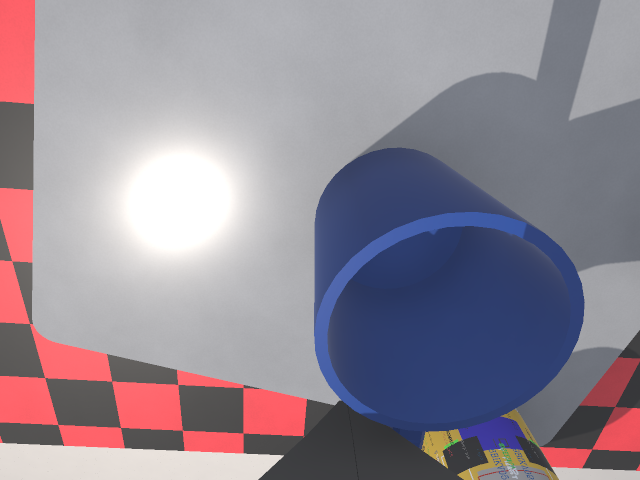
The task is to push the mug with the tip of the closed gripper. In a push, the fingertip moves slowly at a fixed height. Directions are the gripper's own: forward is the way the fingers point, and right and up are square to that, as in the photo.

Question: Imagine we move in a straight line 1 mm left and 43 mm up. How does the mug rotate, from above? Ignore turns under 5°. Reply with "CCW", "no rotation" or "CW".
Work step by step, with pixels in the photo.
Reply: The push goes from [346, 405] to [344, 316].
In the photo, it goes mostly up.
The center of mass is at [405, 273]. Projected to the push's height, it's at [417, 298].
The push's line passes left of the center of mass.
Pushing up, left of the center of mass, turns it clockwise.
Answer: CW

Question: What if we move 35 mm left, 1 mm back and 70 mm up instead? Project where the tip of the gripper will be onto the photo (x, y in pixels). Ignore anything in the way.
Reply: [240, 249]

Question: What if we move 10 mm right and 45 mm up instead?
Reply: [377, 309]

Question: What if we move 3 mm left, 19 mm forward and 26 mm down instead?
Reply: [337, 414]

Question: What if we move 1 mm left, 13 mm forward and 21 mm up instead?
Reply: [343, 340]

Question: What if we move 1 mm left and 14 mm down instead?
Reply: [344, 430]

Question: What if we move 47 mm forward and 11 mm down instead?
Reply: [339, 348]

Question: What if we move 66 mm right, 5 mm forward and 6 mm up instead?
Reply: [508, 381]

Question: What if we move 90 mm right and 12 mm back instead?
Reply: [593, 426]
